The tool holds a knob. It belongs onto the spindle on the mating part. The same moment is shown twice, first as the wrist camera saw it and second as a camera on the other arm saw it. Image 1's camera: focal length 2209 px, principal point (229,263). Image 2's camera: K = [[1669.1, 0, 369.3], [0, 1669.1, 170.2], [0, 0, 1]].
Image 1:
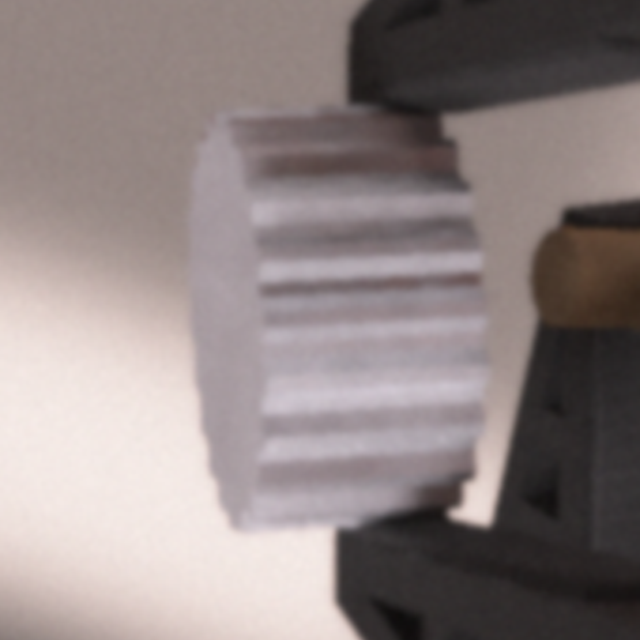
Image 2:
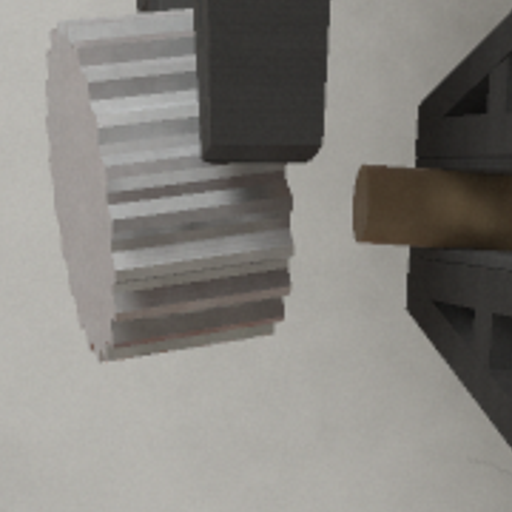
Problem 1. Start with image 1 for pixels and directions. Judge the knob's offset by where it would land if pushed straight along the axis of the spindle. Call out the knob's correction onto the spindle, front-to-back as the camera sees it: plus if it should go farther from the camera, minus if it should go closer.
+2 mm

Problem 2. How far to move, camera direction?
2 mm away from the camera.

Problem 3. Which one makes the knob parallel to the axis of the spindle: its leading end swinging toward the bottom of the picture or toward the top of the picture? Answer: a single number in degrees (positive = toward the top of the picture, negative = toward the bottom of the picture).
-5

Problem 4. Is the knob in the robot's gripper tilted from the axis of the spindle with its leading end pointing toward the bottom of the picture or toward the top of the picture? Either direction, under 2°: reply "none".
Up

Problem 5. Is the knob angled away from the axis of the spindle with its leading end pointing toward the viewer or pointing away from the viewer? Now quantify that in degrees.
12° toward

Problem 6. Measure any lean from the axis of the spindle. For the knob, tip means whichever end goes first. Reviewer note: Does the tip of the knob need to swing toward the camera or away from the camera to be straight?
The tip needs to swing 12° away from the camera.
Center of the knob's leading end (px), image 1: (427,310)
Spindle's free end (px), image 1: (554,277)
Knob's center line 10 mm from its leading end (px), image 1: (279,319)
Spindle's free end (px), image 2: (360,203)
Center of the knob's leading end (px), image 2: (242,171)
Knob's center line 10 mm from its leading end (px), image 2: (123,186)
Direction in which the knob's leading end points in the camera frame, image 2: [0.94, -0.12, 0.33]
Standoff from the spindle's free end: 11 mm
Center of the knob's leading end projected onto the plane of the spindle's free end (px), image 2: (367,179)
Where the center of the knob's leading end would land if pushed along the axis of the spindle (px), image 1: (565,314)

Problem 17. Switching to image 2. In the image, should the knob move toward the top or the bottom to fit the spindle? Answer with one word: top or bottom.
bottom

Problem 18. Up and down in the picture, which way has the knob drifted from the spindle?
Up

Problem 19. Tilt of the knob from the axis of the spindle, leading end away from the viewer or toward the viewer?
Away

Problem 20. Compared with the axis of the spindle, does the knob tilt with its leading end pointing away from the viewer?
Yes
